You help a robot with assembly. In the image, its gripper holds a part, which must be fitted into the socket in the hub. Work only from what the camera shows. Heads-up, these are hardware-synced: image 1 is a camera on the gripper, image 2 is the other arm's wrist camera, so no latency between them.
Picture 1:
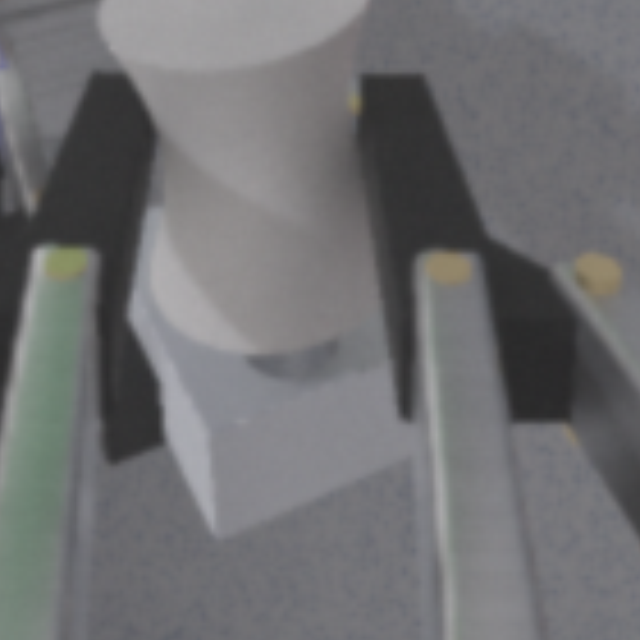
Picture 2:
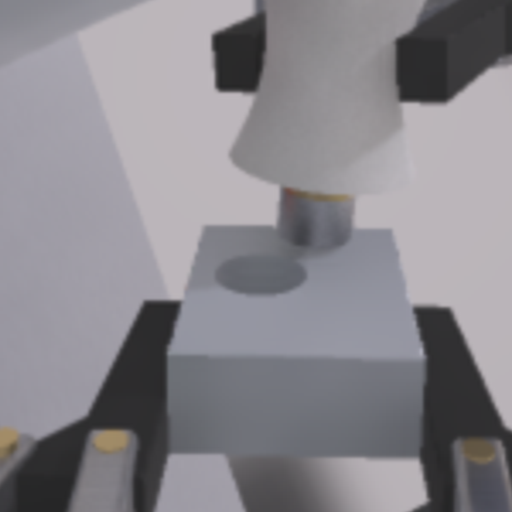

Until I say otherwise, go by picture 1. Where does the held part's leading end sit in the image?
[291, 339]
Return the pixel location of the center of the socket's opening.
[307, 271]
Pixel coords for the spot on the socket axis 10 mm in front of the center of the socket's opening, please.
[304, 216]
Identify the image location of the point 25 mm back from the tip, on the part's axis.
[267, 195]
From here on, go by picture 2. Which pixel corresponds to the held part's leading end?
[313, 234]
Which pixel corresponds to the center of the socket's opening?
[260, 273]
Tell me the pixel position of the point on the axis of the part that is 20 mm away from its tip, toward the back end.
[324, 139]
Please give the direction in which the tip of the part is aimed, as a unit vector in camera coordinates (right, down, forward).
[-0.11, 0.97, 0.21]
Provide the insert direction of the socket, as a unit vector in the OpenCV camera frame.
[-0.01, 0.97, 0.22]
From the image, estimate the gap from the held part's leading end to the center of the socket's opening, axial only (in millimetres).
1.9
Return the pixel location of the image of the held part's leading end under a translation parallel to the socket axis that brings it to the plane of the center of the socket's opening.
[313, 243]
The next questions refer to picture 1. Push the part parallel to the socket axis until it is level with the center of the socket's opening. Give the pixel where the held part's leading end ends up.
[291, 350]
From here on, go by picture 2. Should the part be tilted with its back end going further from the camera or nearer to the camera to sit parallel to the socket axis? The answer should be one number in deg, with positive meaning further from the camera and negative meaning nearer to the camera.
-1
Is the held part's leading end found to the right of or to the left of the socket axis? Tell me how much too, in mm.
10.0 mm right
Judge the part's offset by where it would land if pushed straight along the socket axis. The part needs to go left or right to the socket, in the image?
Left
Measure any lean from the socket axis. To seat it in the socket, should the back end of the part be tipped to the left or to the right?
left
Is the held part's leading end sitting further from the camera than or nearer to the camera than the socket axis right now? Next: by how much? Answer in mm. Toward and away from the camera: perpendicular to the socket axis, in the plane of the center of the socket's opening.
14.3 mm further
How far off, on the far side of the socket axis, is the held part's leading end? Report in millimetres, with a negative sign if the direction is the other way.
+14.3
